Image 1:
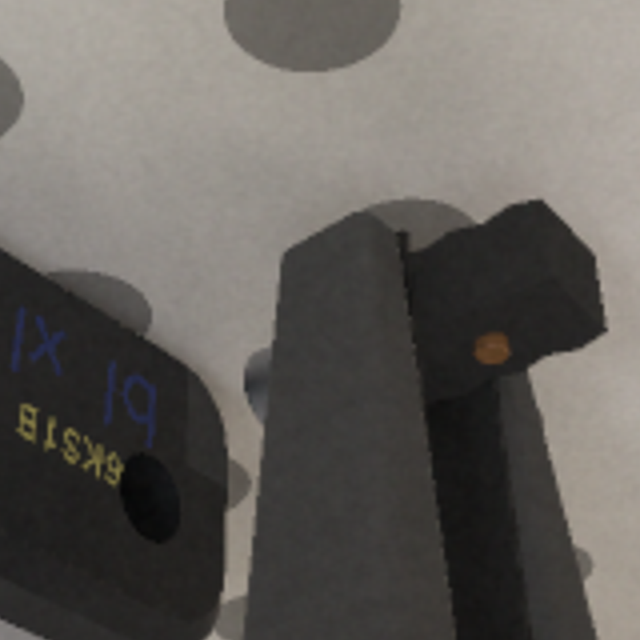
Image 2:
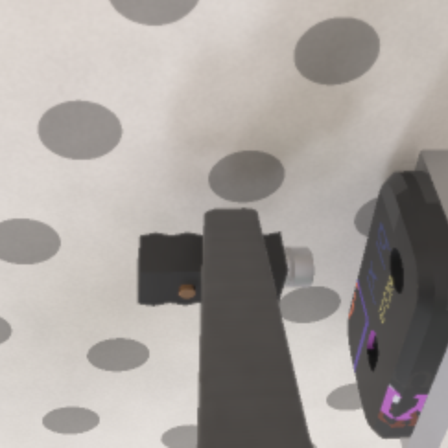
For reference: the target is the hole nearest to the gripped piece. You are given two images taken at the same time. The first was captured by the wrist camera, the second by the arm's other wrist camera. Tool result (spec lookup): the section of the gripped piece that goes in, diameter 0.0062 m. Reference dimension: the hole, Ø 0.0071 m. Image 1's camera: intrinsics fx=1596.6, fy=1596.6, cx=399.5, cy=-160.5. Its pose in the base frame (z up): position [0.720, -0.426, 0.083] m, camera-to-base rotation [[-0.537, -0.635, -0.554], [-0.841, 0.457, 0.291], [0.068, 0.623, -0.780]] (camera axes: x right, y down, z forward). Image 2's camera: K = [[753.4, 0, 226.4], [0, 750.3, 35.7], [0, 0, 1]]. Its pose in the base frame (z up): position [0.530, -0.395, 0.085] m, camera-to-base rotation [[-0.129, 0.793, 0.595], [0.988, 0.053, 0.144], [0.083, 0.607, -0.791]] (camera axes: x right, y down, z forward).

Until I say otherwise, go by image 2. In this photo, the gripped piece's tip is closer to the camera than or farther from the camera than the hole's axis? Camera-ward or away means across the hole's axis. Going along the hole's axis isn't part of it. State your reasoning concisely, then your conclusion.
Image 2: tip at [309, 266], hole at [396, 270]
Image 1: tip at [266, 392], hole at [150, 497]
Let g be the gap along the axis, d the offset away from image 2's camera, and s the offset downward in image 2
s ≈ -1.1 mm
In image 2 it looks 13.7 mm out along the axis: 0.96 g + 0.29 d = 13.7
In image 1 it looks -3.1 mm across the axis (down is positive): -0.96 d + 0.29 s = -3.1
Solving: g = 13.4 mm, d = 2.9 mm
Answer: farther
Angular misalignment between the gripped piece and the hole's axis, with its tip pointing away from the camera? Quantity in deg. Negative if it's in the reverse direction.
5
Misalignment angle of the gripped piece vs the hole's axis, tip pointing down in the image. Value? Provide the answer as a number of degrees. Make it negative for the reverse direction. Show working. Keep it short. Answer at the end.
Tip at [309, 266]
20 mm back along its center line: [185, 268]
If it were straight, that would be at [184, 272]
The difference has a component of 3.4 px up in the image
At about 6.62 px/mm, that's 3.4 / 6.62 = 0.5 mm
Its rear end leans asin(0.5 / 20) = 1° that way, so its tip points down in the image
Answer: 1
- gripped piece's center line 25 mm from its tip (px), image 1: [547, 275]
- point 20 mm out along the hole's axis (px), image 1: [347, 398]
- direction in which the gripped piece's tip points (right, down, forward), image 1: [-0.84, 0.45, 0.31]
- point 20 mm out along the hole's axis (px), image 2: [271, 276]
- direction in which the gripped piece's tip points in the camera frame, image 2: [0.99, 0.03, 0.16]
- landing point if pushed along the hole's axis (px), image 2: [390, 263]
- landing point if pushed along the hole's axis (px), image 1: [137, 458]
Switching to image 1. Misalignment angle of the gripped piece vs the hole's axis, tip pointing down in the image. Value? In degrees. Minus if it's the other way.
-4
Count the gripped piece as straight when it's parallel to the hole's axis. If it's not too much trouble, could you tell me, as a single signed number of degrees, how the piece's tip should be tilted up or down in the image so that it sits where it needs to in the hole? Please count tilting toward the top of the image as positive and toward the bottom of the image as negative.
-4°
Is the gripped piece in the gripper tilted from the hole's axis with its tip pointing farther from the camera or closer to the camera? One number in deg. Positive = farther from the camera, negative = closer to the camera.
-3
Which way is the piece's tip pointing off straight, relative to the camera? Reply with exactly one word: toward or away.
toward
